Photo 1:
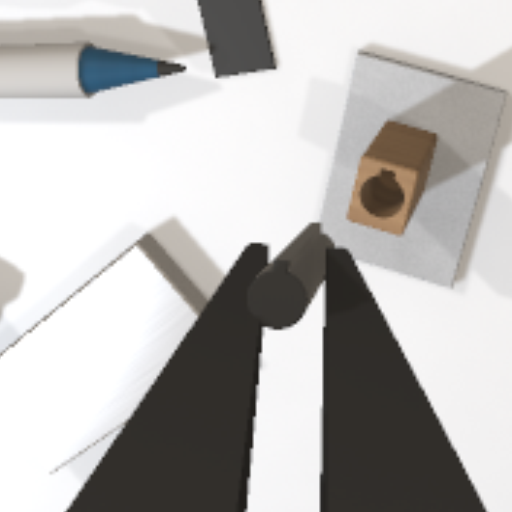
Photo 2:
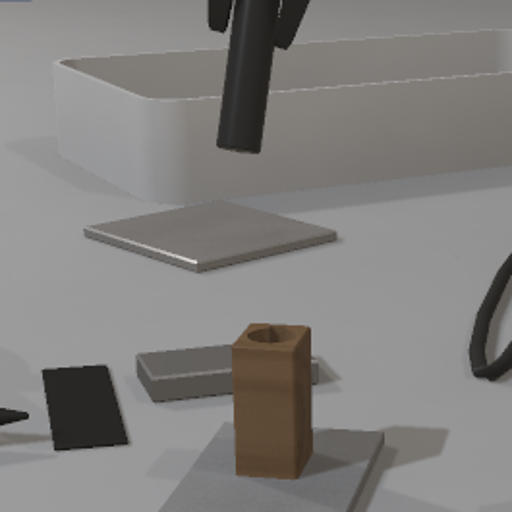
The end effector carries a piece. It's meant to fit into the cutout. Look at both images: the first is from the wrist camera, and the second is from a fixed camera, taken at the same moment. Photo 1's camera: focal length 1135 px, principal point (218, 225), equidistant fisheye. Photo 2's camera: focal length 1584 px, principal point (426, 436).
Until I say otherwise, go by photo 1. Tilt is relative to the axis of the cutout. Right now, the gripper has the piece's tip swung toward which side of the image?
Left

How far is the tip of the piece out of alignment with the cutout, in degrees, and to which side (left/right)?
8 degrees, left

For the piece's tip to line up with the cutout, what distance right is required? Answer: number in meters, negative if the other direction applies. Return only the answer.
0.0054

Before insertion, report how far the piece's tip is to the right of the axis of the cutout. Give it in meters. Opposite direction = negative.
-0.0054

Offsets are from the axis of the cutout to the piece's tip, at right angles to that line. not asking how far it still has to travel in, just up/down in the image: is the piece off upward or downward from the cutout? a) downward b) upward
b

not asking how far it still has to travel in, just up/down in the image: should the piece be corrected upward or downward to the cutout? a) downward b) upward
a

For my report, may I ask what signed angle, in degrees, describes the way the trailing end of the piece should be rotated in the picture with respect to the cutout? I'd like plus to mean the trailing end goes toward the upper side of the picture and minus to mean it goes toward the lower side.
-16°

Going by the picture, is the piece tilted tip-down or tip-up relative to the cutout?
tip-down
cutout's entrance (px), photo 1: (381, 196)
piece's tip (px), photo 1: (313, 252)
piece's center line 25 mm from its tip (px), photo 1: (297, 272)
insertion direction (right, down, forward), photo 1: [0.33, -0.36, 0.87]
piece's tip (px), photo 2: (238, 150)
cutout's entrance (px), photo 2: (271, 335)
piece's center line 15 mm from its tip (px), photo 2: (248, 69)
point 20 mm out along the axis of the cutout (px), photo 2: (269, 234)
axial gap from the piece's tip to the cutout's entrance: 0.0357 m
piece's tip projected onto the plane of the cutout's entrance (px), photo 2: (244, 333)
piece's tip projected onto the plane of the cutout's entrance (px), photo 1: (356, 187)
